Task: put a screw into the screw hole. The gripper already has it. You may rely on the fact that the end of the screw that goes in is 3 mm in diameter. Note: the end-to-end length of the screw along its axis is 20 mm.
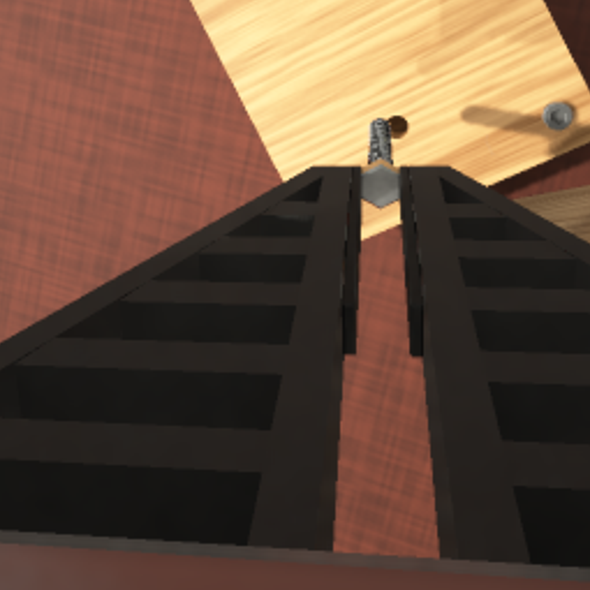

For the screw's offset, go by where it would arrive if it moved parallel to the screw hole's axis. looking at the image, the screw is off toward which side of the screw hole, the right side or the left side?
the left side
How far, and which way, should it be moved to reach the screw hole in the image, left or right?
1 mm right
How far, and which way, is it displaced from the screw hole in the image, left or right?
1 mm left
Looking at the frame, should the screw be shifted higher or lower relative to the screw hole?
Lower
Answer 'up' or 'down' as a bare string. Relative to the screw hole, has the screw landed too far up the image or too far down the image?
up
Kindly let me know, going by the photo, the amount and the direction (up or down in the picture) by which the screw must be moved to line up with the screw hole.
Down, 3 mm
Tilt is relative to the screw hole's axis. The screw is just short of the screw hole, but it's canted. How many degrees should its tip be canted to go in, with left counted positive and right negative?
-5.8°
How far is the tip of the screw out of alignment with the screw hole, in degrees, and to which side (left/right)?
5.8 degrees, left
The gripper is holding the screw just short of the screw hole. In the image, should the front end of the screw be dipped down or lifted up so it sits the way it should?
down
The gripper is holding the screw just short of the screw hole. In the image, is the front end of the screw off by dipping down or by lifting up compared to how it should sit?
up
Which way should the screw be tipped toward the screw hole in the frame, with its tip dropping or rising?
dropping
